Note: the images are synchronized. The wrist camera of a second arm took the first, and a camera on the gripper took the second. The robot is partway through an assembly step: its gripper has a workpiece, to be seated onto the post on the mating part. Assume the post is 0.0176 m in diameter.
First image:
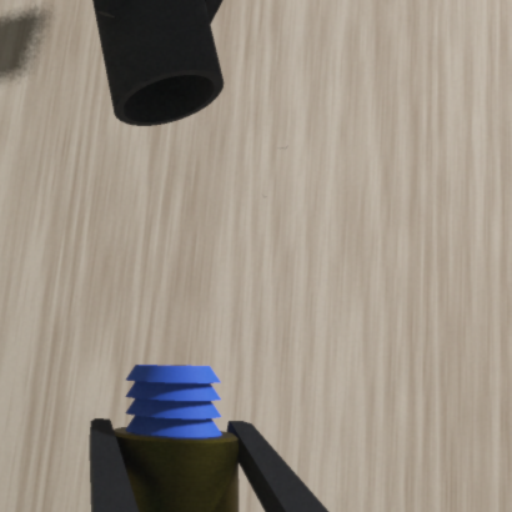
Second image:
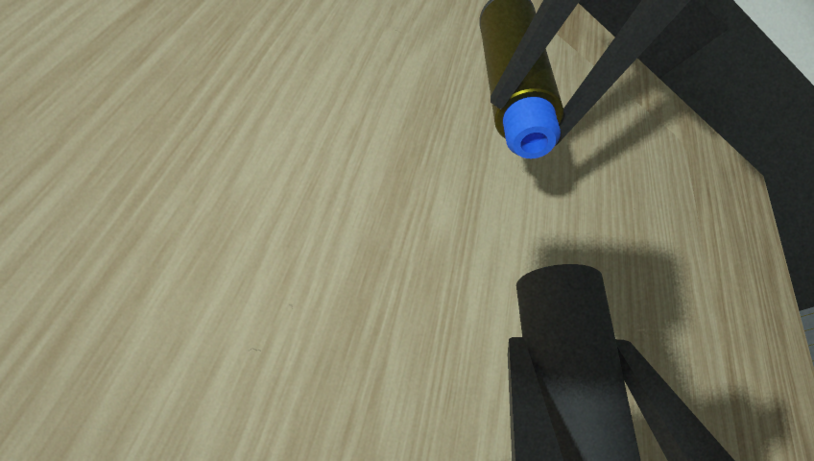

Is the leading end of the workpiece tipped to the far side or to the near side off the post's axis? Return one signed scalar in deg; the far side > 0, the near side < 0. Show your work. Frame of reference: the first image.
If it were straight, the workpiece would be seen about 111° from end-on
It's seen about 116° from end-on
Its tail end leans 116 - 111 = 5° to the far side, so its leading end points to the near side
Answer: -5
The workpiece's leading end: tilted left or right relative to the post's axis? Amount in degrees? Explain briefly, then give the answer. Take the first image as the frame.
Leading end at (168, 100)
20 mm back along its center line: (149, 13)
If it were straight, that would be at (167, 5)
The difference has a component of 17.8 px left
At about 5.06 px/mm, that's 17.8 / 5.06 = 3.5 mm
Its tail end leans asin(3.5 / 20) = 10° that way, so its leading end points right
Answer: Right, 10°
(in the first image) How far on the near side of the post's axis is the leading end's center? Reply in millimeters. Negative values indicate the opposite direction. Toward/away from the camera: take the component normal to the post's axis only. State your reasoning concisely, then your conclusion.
The first image: leading end at (168, 100), post at (172, 365)
The second image: leading end at (558, 280), post at (534, 143)
Let g be the gap along the axis, d the offset away from the first image's camera, and s the offset to the right in the first image
s ≈ -0.3 mm
In the first image it looks 53.1 mm out along the axis: 1.0 g + 0.01 d = 53.1
In the second image it looks -1.5 mm across the axis (right is positive): -0.96 d - 0.28 s = -1.5
Solving: g = 53.1 mm, d = 1.6 mm
Answer: -1.6
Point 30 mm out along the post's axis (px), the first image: (170, 211)
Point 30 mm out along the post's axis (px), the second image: (549, 211)
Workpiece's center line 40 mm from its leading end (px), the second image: (585, 446)
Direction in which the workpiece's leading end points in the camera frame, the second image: [-0.01, -0.88, 0.47]
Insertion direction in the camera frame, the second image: [0.01, -0.77, 0.64]
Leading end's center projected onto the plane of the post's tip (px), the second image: (529, 145)
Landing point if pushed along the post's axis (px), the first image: (170, 365)
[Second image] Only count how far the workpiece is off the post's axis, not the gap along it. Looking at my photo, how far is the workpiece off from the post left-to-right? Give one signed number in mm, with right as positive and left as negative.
-1.5 mm
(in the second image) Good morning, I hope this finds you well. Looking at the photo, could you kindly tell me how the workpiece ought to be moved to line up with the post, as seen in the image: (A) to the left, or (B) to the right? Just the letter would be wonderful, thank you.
B
